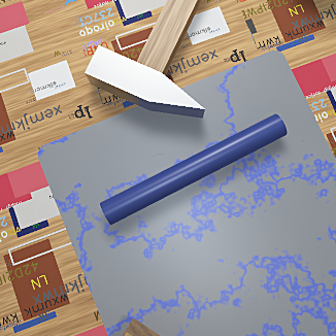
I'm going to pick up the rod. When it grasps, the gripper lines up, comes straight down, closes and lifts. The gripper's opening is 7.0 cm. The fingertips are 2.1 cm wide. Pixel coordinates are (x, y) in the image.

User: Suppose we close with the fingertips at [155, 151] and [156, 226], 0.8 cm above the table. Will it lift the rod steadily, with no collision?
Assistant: Yes
